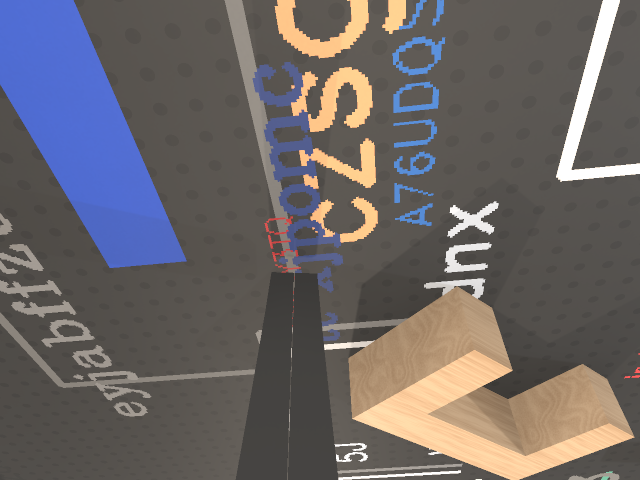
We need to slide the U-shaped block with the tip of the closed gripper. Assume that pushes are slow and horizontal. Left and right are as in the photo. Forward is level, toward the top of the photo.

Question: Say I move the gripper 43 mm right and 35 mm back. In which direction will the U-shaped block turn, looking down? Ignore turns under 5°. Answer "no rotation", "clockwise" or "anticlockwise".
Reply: no rotation
